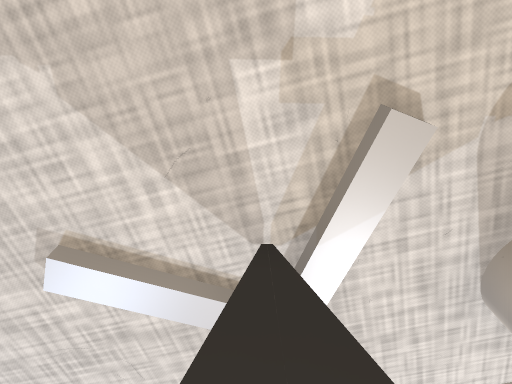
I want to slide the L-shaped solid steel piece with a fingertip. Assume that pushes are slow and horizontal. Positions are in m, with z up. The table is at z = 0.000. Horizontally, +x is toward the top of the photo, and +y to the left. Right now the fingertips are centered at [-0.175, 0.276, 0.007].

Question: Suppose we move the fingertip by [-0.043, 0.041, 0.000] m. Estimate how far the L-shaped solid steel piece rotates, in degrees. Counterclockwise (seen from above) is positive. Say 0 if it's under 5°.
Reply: 0

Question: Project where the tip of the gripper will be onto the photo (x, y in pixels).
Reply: [193, 316]

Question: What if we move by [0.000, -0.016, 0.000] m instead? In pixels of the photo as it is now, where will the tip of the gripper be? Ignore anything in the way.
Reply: [297, 252]
